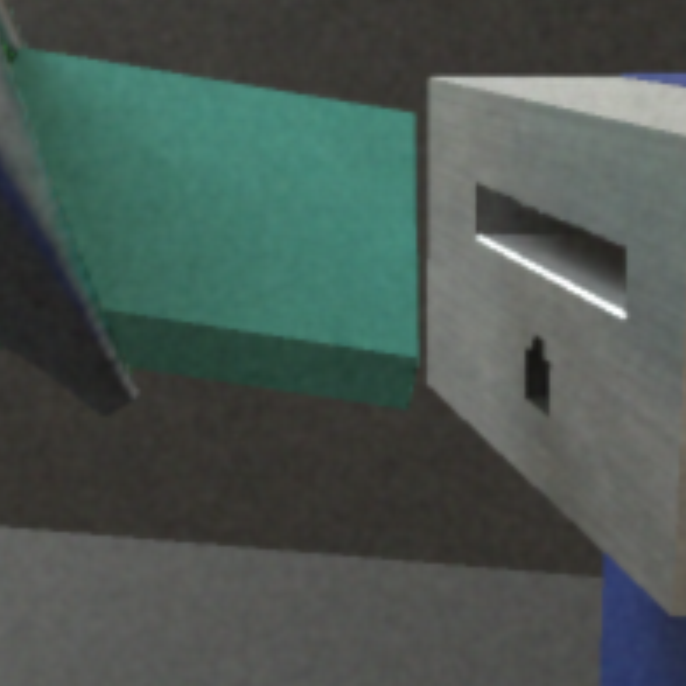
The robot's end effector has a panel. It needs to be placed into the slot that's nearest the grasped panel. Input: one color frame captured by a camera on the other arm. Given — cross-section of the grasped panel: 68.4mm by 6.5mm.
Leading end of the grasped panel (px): (412,244)
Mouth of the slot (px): (540,241)
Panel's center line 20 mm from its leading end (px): (249,218)
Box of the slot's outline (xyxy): [476, 185, 626, 314]
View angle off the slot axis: 74.8°
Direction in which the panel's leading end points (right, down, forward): [0.98, 0.14, 0.10]
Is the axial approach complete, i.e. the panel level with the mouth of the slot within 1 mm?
No
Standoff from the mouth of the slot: 16.2 mm
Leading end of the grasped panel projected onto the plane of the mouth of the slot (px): (540,242)
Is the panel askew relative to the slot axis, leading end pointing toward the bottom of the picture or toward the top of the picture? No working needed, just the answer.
Down
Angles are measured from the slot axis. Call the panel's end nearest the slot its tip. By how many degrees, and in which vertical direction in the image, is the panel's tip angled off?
10.0° down
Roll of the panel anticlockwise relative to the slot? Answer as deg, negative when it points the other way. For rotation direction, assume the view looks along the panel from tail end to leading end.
-19.1
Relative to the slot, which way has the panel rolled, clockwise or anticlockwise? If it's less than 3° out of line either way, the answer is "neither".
Clockwise
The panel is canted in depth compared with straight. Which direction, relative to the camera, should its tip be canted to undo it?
Away from the camera
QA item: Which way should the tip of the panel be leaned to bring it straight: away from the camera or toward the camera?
The tip should be leaned 6.7° away from the camera.
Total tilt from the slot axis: 12.0°
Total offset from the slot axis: 0.1 mm
